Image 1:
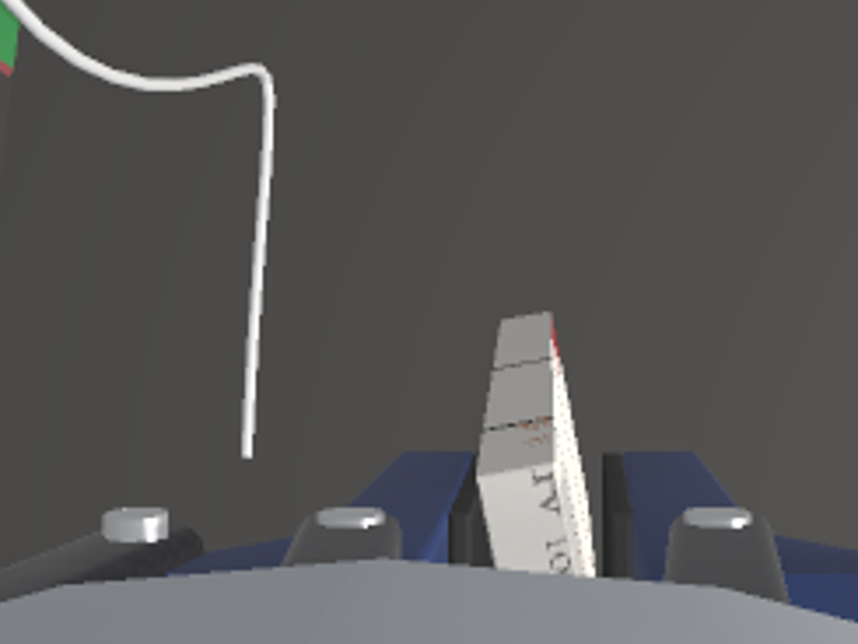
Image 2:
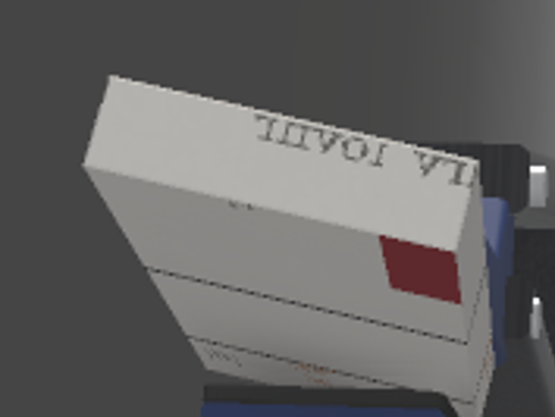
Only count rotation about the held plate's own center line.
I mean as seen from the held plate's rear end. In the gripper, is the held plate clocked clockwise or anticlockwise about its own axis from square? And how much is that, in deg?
Anticlockwise, 11 deg

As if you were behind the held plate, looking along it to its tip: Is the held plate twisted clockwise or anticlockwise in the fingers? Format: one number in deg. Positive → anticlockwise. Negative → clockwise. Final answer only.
11
